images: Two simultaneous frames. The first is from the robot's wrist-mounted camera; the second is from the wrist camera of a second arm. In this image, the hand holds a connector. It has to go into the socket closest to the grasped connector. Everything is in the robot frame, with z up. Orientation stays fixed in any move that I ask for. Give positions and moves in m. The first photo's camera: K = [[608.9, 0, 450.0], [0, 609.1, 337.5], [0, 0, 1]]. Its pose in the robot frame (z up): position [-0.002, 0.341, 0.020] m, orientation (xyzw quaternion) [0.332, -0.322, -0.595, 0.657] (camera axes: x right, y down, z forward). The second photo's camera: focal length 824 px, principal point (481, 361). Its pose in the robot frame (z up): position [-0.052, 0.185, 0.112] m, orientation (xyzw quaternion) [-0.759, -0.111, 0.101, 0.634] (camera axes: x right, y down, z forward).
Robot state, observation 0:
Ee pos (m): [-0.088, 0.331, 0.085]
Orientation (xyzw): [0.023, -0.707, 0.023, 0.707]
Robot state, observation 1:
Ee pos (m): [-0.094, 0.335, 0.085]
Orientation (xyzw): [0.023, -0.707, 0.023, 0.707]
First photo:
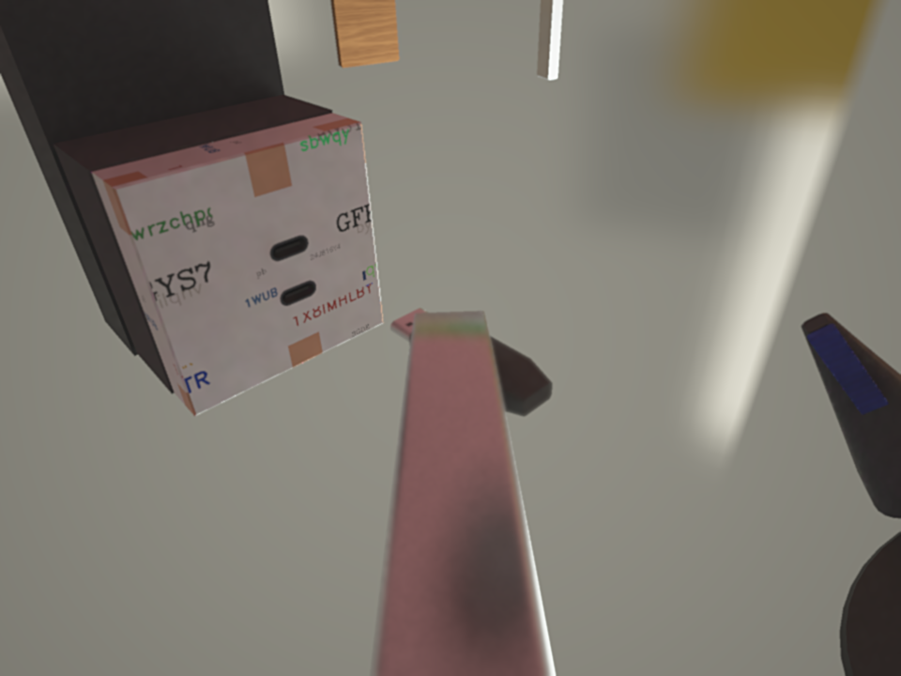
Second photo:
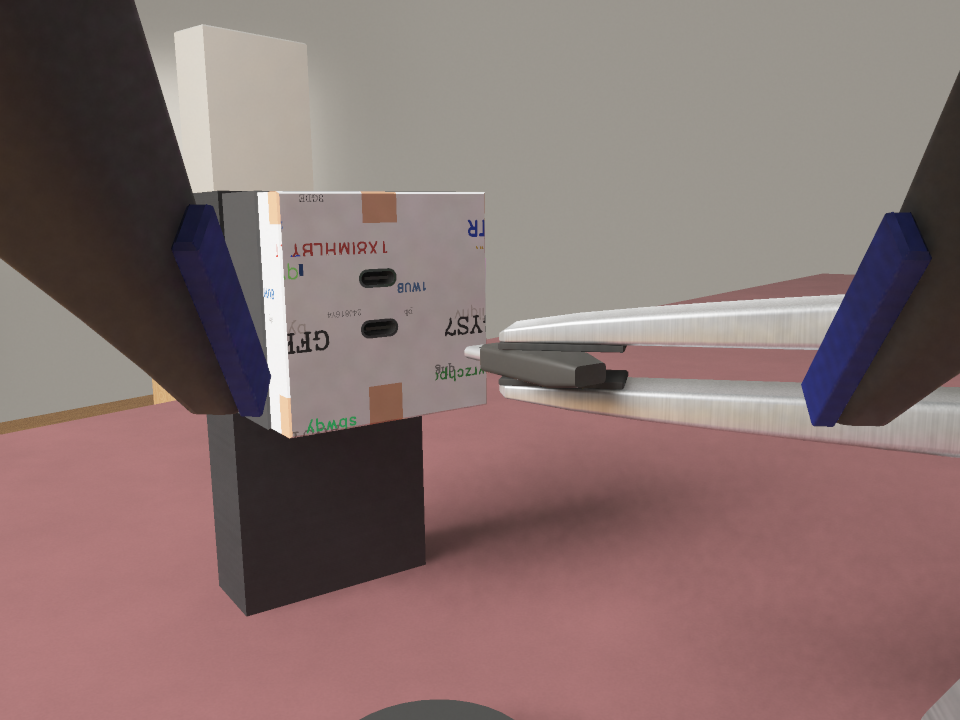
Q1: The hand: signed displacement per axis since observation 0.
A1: [-0.006, 0.004, 0.000]
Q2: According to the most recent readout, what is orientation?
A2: [0.023, -0.707, 0.023, 0.707]
